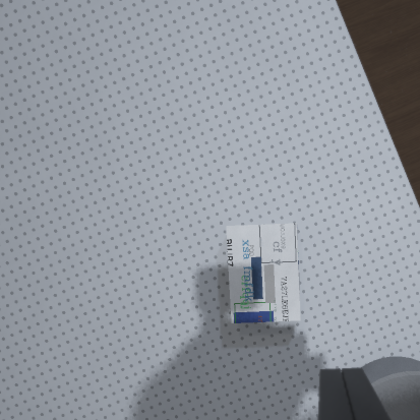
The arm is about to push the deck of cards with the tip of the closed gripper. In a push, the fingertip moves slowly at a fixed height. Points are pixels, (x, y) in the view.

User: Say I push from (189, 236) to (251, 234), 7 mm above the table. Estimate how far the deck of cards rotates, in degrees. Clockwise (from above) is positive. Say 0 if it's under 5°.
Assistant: 24

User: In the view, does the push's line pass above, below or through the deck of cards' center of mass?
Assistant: Above it

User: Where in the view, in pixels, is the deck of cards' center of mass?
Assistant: (265, 272)

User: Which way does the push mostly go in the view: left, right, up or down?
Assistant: right
